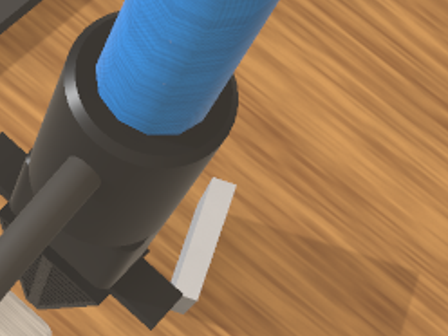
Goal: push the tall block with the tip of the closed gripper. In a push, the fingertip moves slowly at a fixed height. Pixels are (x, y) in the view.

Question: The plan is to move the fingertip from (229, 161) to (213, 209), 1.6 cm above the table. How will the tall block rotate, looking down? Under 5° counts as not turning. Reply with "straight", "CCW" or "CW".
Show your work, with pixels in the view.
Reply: In the view, it goes mostly down.
The center of mass is at (197, 249). Projected to the push's height, it's at (193, 255).
The push's line passes through the center of mass.
Pushing down, through the center of mass, slides it with almost no turn.
Answer: straight
